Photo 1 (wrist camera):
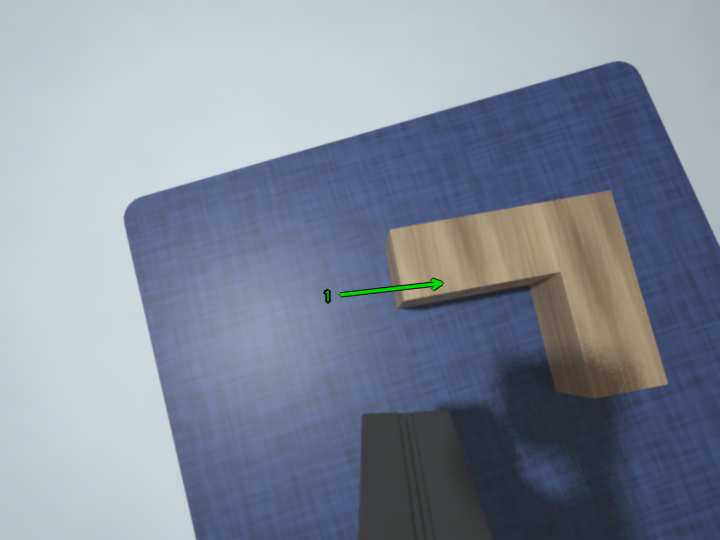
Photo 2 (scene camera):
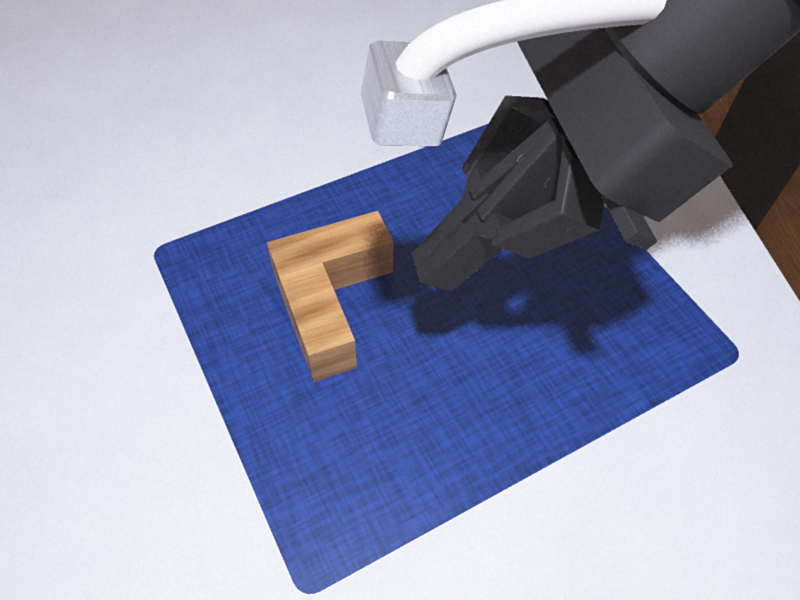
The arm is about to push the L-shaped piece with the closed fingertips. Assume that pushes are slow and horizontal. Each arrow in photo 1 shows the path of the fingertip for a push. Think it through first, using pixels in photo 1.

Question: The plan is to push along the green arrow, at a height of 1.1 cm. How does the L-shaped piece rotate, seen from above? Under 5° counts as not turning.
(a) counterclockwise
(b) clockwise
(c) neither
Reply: Center of mass: (529, 279)
Path: (341, 294) to (441, 283)
Looking along the push, its line passes 0.3 cm left of the center of mass.
That leaves almost no lever to turn it.
Answer: c
